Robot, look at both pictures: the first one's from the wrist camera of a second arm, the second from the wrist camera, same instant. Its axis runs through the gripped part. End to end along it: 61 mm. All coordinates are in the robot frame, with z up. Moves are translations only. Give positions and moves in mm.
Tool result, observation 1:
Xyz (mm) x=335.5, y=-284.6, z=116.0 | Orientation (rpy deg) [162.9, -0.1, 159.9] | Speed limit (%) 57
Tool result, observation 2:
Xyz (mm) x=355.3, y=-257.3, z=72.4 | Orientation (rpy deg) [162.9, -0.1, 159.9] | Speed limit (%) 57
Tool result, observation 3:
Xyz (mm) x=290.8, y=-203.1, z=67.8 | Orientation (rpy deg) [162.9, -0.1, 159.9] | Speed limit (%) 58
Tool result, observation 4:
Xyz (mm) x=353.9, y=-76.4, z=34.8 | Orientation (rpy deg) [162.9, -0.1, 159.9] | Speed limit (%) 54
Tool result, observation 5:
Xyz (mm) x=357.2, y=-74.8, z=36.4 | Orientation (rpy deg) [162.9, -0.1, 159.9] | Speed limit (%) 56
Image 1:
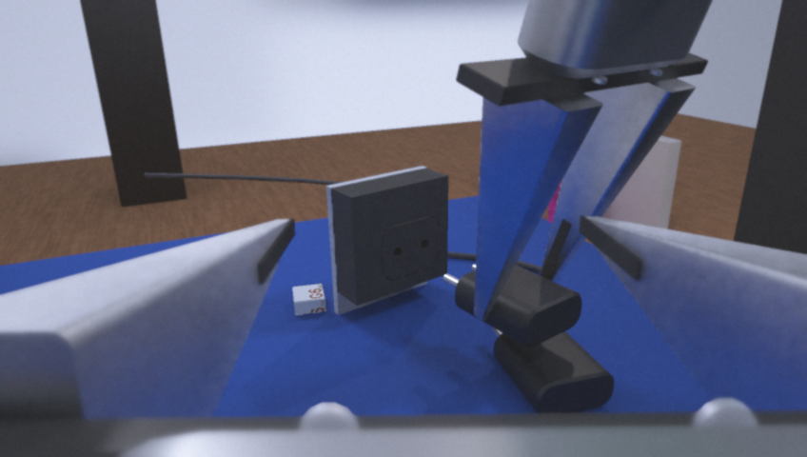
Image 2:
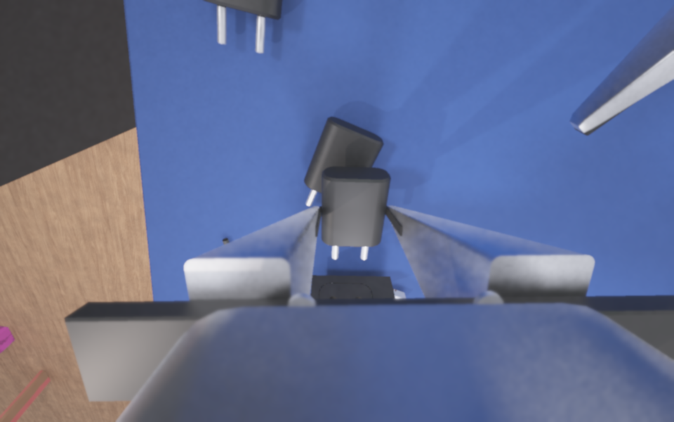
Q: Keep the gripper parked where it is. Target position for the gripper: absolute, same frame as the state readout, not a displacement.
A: x=357.2, y=-74.8, z=36.4

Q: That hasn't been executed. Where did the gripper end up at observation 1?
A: x=335.5, y=-284.6, z=116.0
